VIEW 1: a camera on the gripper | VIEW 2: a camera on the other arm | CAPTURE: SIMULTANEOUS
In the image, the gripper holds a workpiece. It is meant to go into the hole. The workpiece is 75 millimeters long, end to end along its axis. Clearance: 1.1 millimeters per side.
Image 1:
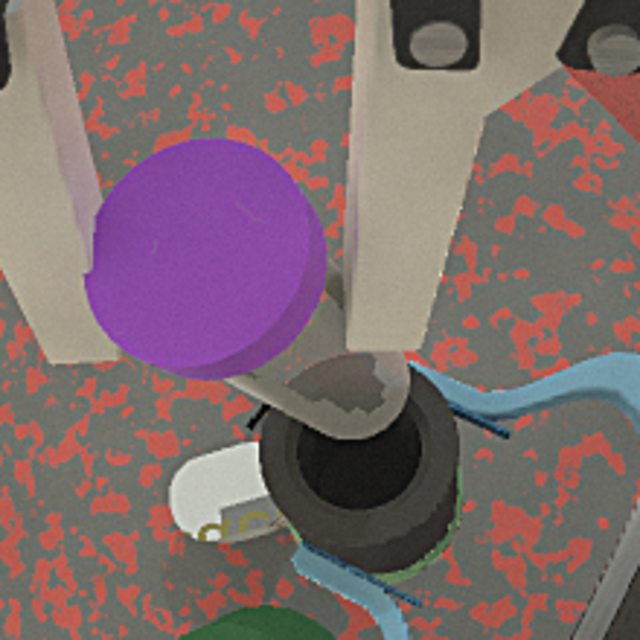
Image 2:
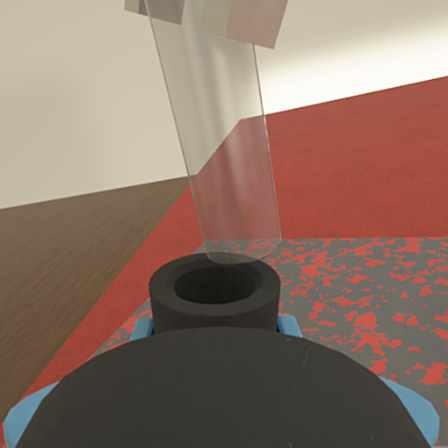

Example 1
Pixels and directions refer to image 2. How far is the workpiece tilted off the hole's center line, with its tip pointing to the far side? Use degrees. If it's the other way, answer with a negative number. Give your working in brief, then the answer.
If it were straight, the workpiece would be seen about 66° from end-on
It's seen about 67° from end-on
Its back end leans 67 - 66 = 1° to the far side, so its tip points to the near side
Final answer: -1

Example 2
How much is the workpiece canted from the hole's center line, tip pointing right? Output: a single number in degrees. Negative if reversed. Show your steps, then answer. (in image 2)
Tip at x=244, y=249
50 mm back along its center line: x=204, y=41
If it were straight, that would be at x=251, y=33
The difference has a component of 46.6 px left
At about 4.63 px/mm, that's 46.6 / 4.63 = 10.1 mm
Its back end leans asin(10.1 / 50) = 12° that way, so its tip points right
Final answer: +12

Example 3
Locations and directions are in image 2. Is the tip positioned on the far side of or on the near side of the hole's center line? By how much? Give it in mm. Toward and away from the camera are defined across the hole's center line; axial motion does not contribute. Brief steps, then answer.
Image 2: tip at x=244, y=249, hole at x=214, y=278
Image 1: tip at x=352, y=382, hole at x=357, y=446
Let g be the gap along the axis, d the offset away from image 2's camera, and s the offset to the right in image 2
s ≈ 8.5 mm
In image 2 it looks 8.1 mm out along the axis: 0.88 g + 0.47 d - 0.02 s = 8.1
In image 1 it looks 2.7 mm across the axis (right is positive): -0.66 d + 0.75 s = 2.7
Solving: g = 6.4 mm, d = 5.6 mm
Final answer: far side, 5.6 mm
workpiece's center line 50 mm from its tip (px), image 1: x=266, y=310
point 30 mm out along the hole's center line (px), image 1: x=339, y=390
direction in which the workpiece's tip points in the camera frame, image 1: [0.28, 0.04, 0.96]
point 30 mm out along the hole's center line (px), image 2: x=212, y=169
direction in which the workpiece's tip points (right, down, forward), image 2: [0.23, 0.83, 0.51]
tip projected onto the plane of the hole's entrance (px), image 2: x=243, y=270
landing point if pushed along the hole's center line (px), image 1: x=356, y=394
